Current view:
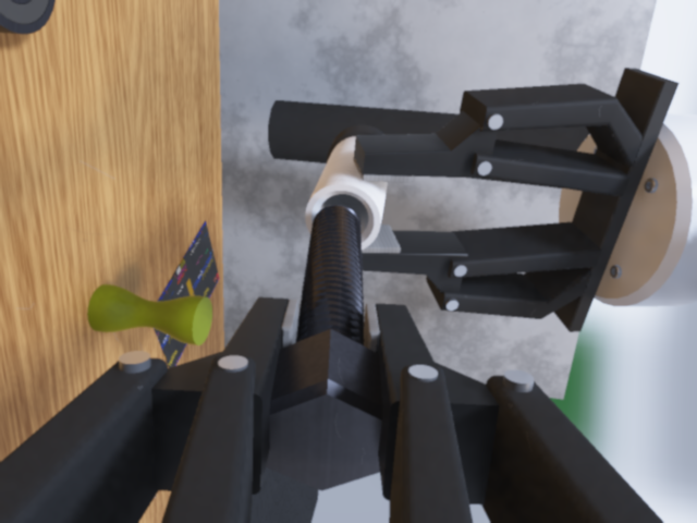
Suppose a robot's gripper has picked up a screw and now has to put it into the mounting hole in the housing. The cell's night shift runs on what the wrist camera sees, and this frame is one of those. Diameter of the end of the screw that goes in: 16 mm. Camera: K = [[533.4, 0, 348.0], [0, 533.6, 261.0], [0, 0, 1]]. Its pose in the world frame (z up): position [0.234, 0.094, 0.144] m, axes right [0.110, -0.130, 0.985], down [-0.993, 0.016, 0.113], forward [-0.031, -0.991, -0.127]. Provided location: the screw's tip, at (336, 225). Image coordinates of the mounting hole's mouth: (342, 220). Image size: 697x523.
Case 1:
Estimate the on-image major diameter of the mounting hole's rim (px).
51
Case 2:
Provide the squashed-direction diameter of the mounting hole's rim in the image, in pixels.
45
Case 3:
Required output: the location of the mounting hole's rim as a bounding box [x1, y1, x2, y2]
[317, 196, 368, 242]
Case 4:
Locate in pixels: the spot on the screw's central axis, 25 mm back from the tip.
(334, 266)
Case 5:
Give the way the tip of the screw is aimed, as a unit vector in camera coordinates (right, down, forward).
[0.01, -0.51, 0.86]
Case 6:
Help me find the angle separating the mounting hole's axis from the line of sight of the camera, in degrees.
26
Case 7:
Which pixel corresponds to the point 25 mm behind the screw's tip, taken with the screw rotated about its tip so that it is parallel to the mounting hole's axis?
(323, 264)
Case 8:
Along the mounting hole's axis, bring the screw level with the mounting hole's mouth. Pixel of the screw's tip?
(337, 222)
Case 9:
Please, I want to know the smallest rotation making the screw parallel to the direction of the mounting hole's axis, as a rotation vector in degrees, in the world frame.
[-6, -3, 0]
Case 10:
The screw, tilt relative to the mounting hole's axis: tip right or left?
left
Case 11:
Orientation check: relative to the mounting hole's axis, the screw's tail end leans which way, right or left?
right
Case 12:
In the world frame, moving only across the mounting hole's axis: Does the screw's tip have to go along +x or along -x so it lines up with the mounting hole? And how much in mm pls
1 mm +x
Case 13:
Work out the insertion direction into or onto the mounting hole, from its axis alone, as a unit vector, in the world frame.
[0.48, -0.88, -0.05]
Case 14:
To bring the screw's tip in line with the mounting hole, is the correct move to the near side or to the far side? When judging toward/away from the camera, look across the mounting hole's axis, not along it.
near side
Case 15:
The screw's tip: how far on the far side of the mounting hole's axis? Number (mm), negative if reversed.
1
